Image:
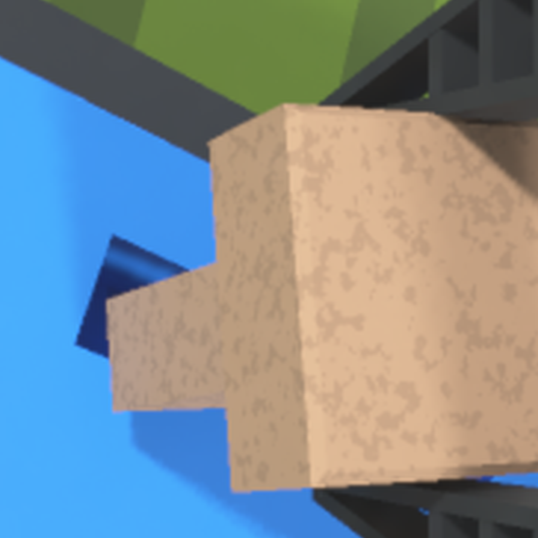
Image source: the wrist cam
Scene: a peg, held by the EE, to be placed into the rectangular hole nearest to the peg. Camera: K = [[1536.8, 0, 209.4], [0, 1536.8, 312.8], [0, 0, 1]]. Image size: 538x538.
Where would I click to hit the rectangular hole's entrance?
(179, 326)
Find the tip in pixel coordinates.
(200, 354)
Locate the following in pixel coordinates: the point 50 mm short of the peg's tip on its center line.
(460, 292)
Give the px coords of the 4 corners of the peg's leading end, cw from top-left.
(106, 300), (282, 300), (289, 405), (112, 411)
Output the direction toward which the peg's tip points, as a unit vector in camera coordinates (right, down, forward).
[-0.45, 0.13, 0.88]
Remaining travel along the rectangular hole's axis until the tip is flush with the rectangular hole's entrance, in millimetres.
7.1 mm
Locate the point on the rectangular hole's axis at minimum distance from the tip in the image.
(208, 324)
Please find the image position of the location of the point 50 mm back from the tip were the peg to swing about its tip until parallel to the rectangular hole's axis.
(482, 339)
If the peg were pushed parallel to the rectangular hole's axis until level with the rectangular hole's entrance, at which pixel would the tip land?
(171, 355)
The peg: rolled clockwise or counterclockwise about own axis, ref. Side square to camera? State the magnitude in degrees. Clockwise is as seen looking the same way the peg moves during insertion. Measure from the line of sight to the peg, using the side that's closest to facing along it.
clockwise, 11°
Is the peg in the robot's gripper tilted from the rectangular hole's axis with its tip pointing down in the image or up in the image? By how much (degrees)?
down, 5°
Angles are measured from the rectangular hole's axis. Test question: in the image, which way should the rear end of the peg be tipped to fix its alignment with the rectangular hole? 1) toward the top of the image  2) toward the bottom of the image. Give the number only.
2
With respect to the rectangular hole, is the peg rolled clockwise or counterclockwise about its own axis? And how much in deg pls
counterclockwise, 22°
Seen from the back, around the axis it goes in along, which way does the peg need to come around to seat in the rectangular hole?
Clockwise
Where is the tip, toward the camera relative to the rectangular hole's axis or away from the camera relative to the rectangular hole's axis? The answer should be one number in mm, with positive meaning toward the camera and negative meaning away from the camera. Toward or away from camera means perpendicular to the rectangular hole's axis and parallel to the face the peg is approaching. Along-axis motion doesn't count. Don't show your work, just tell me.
1.4
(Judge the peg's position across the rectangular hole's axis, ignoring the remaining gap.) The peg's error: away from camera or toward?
Toward the camera.
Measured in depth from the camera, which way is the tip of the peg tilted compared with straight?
Away from the camera
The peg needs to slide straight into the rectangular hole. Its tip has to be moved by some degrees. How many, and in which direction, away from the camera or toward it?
2 degrees, toward the camera.
